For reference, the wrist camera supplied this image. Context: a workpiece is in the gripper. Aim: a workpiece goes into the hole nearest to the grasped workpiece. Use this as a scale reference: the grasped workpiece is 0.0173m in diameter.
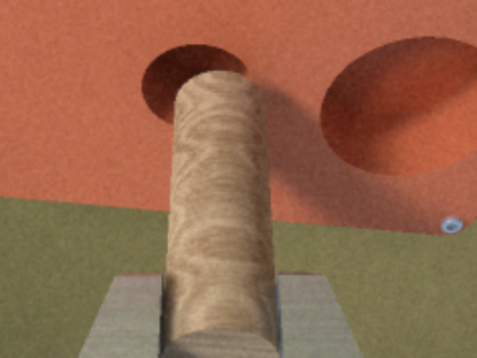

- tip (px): (220, 106)
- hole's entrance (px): (197, 89)
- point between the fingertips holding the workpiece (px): (220, 288)
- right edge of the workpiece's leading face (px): (265, 106)
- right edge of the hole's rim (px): (253, 90)
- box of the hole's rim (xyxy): [141, 44, 253, 130]
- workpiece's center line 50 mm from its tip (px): (220, 328)
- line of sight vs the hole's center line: 41°
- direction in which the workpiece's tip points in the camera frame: [-0.01, -0.74, 0.67]
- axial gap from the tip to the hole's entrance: 6.0 mm
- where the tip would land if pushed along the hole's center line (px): (220, 85)
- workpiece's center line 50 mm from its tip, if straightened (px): (221, 328)
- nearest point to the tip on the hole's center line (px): (197, 110)

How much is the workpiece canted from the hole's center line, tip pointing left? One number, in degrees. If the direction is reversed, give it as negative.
0

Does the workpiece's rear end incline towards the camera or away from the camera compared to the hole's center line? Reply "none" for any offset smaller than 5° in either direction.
none

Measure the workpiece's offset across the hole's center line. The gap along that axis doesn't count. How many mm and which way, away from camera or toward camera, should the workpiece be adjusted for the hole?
1.1 mm away from the camera.

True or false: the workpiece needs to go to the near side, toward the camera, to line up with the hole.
False
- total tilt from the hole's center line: 0°
